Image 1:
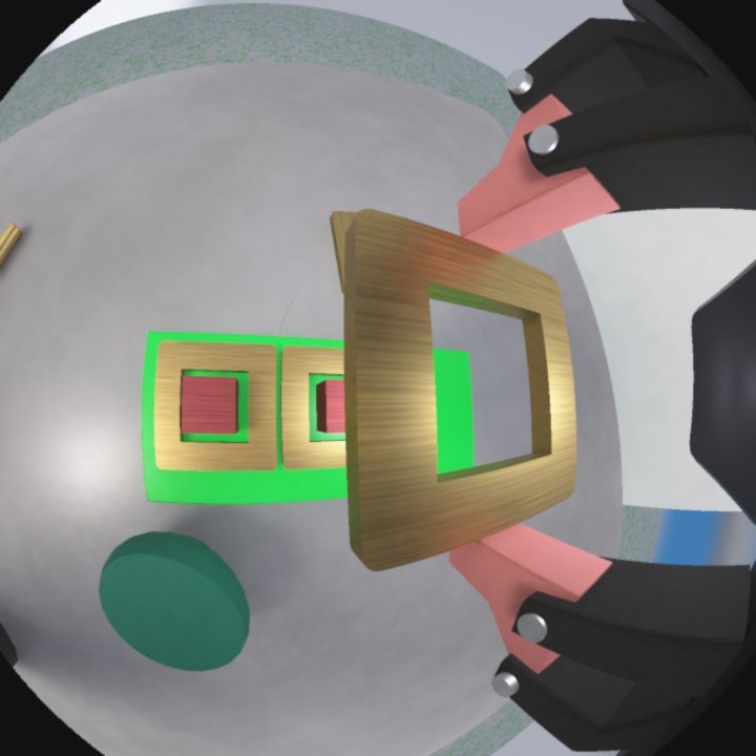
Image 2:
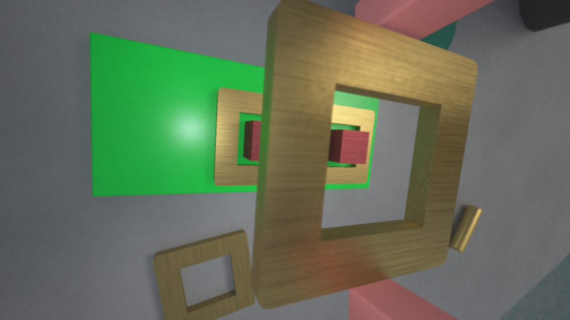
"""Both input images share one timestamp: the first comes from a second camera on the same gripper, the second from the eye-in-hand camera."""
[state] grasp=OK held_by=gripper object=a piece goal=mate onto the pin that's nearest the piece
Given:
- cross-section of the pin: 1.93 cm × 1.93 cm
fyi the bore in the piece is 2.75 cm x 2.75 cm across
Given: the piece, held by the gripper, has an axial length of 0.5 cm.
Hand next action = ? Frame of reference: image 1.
It's lined up and straight, so push it straight on.

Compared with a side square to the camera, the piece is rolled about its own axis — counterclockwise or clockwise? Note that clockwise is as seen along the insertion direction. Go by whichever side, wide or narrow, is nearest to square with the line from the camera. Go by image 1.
Clockwise
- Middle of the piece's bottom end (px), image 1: [482, 384]
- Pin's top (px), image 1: [351, 406]
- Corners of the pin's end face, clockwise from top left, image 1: [326, 379], [375, 380], [376, 431], [327, 433]
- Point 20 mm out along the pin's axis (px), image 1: [373, 403]
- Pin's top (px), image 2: [271, 142]
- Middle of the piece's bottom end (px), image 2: [367, 163]
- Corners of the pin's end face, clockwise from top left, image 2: [253, 120], [291, 123], [288, 162], [251, 161]
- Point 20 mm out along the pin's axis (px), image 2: [288, 144]
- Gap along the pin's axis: 0.065 m
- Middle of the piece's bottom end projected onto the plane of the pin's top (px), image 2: [269, 144]
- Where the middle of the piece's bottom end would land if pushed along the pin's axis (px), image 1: [354, 403]
